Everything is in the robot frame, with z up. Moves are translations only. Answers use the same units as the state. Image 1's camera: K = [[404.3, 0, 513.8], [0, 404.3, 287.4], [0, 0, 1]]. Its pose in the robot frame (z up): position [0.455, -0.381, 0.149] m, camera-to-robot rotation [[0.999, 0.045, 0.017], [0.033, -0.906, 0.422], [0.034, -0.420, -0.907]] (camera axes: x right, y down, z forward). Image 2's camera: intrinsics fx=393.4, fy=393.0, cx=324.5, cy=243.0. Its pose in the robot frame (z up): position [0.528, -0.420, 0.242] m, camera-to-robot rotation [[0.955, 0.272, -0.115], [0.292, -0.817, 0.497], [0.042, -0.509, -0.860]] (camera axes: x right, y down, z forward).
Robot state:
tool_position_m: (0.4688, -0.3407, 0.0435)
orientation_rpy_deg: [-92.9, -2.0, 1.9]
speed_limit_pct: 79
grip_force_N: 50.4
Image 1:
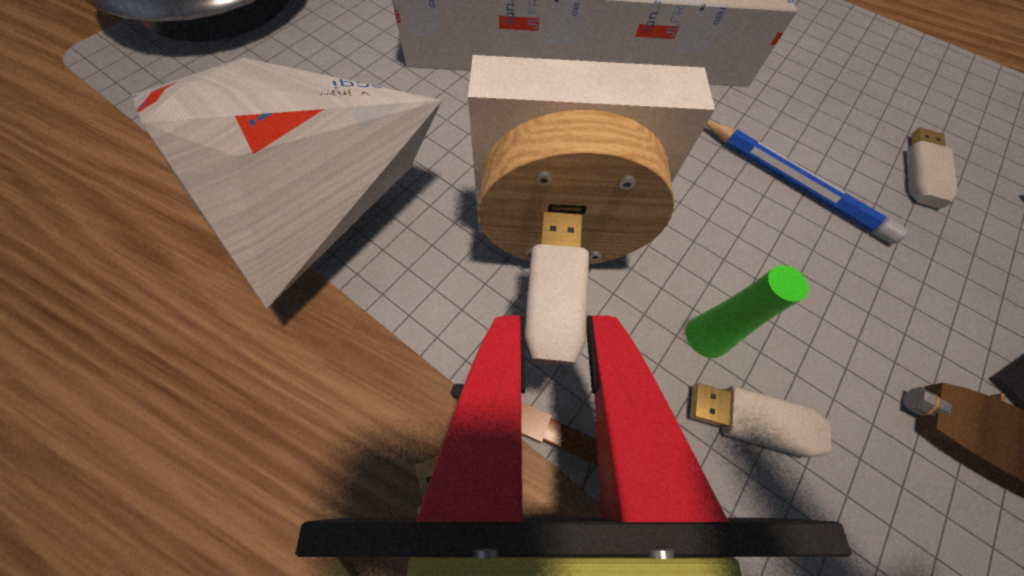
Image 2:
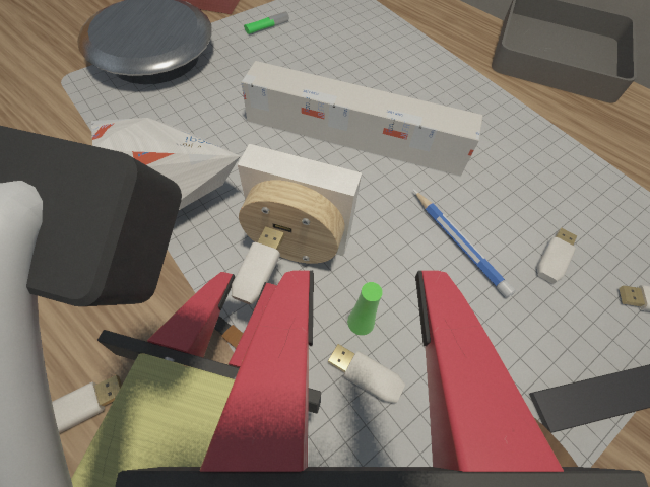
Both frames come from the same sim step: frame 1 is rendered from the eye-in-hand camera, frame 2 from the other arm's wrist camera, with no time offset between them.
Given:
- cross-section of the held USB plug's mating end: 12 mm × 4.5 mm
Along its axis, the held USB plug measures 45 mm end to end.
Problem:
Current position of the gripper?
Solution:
(0.4688, -0.3407, 0.0435)

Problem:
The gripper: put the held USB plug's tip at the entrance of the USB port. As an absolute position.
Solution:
(0.4710, -0.3352, 0.0397)

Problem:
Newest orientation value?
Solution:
[-92.9, -2.0, 1.9]
